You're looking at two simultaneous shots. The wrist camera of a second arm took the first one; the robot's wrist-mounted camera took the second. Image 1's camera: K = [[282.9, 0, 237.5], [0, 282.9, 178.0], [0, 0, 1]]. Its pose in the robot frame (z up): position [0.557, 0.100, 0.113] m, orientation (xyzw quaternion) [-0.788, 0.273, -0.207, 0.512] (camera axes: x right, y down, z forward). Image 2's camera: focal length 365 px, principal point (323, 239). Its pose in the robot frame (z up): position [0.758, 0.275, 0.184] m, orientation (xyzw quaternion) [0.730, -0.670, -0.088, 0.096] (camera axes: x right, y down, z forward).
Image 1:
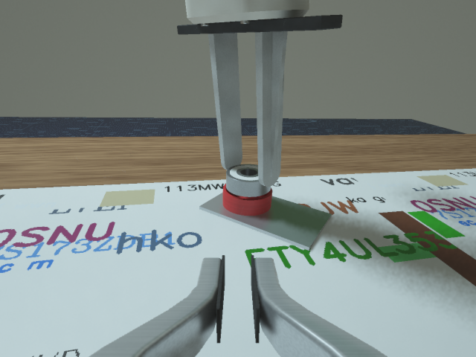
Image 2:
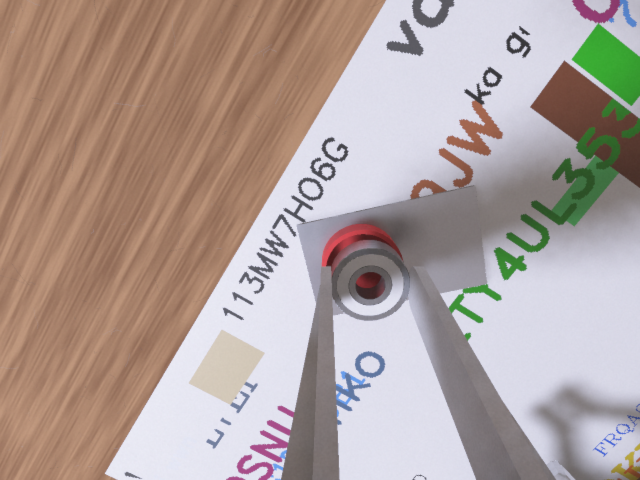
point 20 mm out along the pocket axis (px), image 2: (367, 285)
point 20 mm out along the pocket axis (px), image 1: (249, 165)
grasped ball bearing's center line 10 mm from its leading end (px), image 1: (248, 174)
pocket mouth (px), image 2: (362, 269)
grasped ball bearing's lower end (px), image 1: (248, 186)
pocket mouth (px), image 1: (247, 188)
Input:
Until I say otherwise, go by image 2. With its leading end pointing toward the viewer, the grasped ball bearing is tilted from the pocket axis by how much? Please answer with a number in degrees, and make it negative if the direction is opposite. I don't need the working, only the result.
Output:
2
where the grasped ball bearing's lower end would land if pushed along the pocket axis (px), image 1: (248, 190)
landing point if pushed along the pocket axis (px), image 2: (366, 272)
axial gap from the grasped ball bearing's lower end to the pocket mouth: 3 mm
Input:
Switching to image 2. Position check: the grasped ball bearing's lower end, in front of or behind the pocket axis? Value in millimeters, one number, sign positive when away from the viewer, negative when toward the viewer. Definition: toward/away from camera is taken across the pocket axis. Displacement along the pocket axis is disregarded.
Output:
2
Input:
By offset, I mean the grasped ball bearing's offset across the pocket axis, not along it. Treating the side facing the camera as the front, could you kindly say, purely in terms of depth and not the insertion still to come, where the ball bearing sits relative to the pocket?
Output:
Behind it
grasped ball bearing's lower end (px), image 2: (367, 275)
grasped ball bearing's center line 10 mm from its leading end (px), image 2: (369, 283)
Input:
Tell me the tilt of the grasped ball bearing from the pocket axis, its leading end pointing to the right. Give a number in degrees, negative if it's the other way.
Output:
1
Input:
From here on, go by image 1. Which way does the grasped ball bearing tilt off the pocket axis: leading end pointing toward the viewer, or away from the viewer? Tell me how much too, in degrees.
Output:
2 degrees away
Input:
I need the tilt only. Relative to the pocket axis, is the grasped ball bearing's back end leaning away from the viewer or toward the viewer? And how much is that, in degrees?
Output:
2 degrees toward
